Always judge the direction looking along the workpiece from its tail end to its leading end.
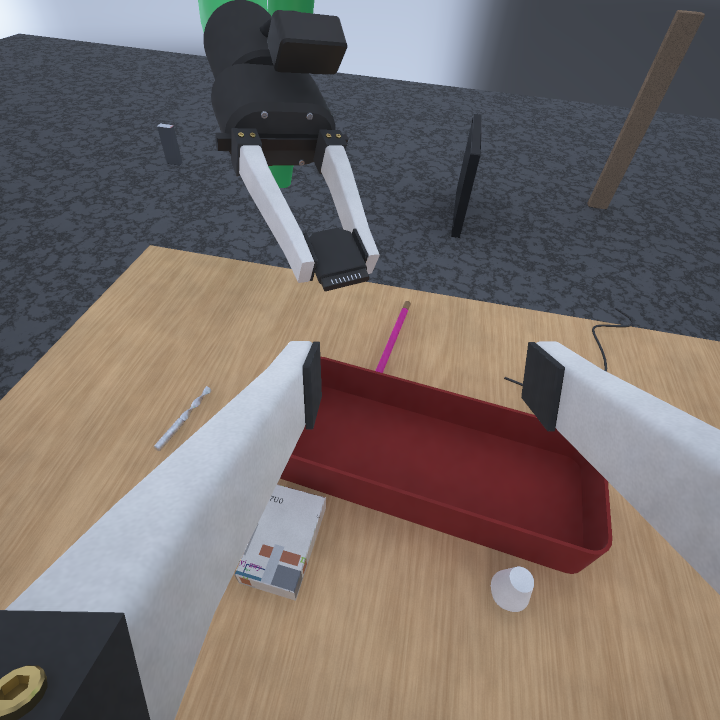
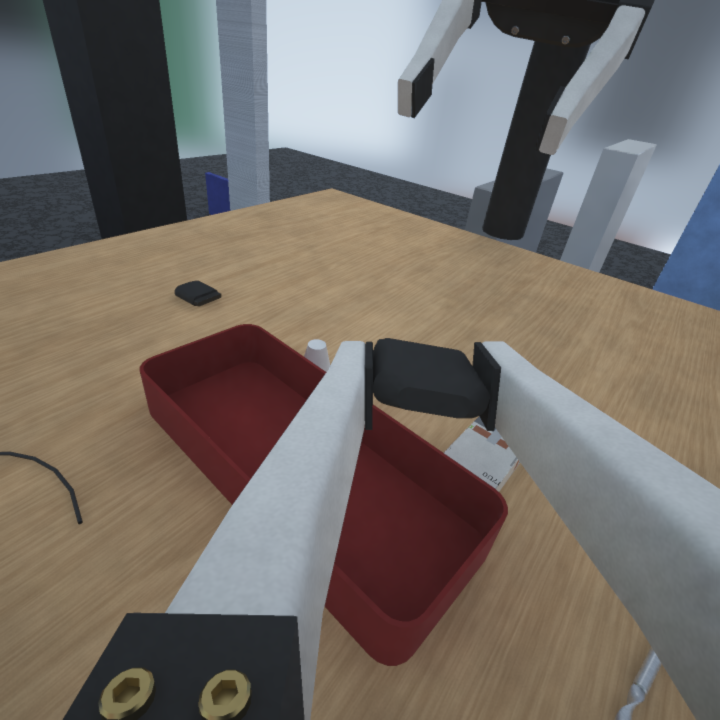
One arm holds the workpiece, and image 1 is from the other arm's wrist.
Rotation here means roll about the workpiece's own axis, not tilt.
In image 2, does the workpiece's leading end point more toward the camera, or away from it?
away

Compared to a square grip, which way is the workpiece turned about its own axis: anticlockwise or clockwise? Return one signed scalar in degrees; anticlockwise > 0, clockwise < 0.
-10.0
